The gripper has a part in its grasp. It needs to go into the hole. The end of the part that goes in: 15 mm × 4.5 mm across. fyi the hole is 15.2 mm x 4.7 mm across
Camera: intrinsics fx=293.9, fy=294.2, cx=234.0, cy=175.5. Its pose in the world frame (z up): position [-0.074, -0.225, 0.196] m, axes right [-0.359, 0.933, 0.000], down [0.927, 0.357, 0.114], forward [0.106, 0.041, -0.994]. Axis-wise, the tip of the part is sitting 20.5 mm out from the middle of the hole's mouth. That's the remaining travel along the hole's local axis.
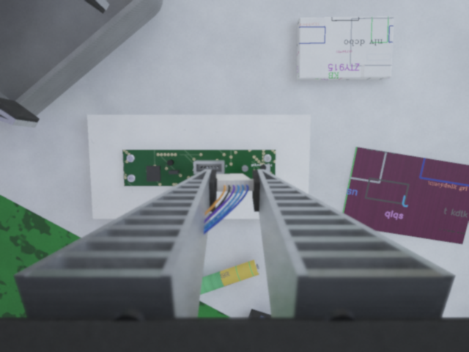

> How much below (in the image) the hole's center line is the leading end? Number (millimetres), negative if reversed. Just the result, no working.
4

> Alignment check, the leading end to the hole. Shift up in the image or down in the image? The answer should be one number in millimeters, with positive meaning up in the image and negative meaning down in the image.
4

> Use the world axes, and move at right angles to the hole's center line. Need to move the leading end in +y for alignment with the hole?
No

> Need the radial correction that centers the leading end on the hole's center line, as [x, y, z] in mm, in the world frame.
[0.9, -12.6, 0.0]

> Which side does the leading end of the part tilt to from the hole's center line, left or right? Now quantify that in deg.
Left, 8 degrees

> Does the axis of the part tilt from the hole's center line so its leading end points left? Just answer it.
Yes

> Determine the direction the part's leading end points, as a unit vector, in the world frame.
[0.04, -0.14, -0.99]

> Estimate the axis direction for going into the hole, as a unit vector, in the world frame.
[0.00, 0.00, -1.00]

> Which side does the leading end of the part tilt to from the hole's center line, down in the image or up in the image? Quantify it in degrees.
Up, 1 degree

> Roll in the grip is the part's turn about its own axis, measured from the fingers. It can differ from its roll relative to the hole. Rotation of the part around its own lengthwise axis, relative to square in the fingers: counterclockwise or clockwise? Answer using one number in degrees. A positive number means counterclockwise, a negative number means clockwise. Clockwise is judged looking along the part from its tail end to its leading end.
0

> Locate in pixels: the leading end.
(228, 178)

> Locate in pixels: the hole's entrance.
(208, 167)

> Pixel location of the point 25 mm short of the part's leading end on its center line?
(235, 185)

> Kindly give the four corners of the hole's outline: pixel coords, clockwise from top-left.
(196, 163), (221, 163), (221, 171), (196, 171)

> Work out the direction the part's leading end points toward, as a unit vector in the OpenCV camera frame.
[-0.15, -0.12, 0.98]

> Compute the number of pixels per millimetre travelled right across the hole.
1.7

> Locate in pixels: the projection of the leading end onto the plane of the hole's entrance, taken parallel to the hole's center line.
(229, 174)
